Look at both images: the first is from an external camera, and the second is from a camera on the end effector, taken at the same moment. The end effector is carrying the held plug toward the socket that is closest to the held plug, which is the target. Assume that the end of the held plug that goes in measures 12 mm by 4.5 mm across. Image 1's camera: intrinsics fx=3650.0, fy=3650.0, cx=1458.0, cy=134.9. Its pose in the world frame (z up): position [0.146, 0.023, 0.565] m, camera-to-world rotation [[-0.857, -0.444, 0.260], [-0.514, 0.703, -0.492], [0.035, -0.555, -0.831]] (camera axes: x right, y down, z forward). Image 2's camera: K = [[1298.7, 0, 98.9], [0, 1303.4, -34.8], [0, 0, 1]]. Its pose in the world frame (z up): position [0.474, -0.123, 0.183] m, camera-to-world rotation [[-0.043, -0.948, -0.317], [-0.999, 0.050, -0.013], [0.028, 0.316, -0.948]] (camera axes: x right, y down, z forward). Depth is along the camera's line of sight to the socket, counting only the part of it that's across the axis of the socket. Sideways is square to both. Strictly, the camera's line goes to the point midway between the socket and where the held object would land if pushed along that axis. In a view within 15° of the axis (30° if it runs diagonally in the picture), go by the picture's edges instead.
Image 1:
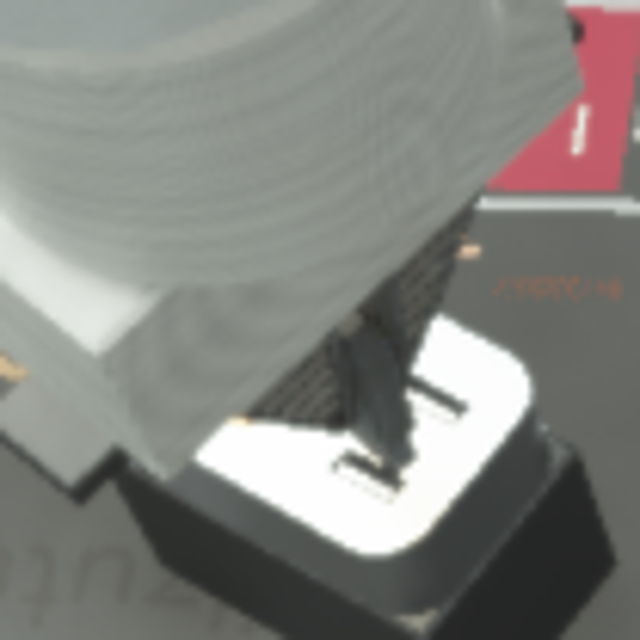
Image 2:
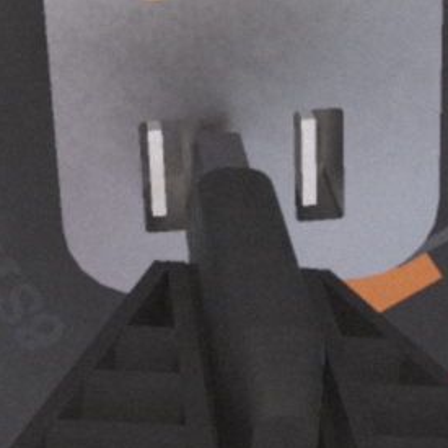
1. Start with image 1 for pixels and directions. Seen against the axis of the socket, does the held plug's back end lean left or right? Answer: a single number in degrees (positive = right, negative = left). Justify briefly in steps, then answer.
Tip at [382, 445]
30 mm back along its center line: [343, 348]
If it were straight, that would be at [339, 346]
The difference has a component of 2.6 px right
At about 7.12 px/mm, that's 2.6 / 7.12 = 0.4 mm
Its back end leans asin(0.4 / 30) = 1° that way, so its tip points left
Answer: +1
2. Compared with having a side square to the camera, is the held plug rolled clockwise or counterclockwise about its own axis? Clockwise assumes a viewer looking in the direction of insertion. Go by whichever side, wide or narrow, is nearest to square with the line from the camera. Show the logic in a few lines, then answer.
Across its tip, its midline runs from [371, 455] to [393, 435]
Square to the camera, that would run from [368, 451] to [397, 440]
So it's rolled about 26° counterclockwise
Answer: counterclockwise
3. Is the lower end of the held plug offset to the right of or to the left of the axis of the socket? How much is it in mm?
right, 3.7 mm
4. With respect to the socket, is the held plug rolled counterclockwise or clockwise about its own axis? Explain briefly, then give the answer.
Across its tip, its midline runs from [371, 455] to [393, 435]
Matched to the socket, that would run from [373, 456] to [392, 434]
So it's rolled about 7° clockwise
Answer: clockwise
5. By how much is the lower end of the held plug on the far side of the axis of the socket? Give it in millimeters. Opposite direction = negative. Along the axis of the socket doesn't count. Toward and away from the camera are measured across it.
+2.3
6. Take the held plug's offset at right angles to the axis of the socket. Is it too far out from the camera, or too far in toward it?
Too far out from the camera, 2.3 mm.
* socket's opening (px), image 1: [368, 475]
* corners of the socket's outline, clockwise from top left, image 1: [346, 444], [411, 481], [390, 506], [325, 469]
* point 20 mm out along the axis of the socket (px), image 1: [339, 410]
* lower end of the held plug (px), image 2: [212, 185]
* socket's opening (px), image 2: [166, 176]
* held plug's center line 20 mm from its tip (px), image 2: [238, 302]
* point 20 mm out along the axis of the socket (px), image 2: [184, 285]
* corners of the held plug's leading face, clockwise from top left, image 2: [195, 129], [240, 131], [229, 238], [184, 237]
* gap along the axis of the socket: 2.5 mm
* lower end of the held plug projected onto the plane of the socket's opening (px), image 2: [209, 173]
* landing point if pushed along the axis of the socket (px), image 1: [386, 453]
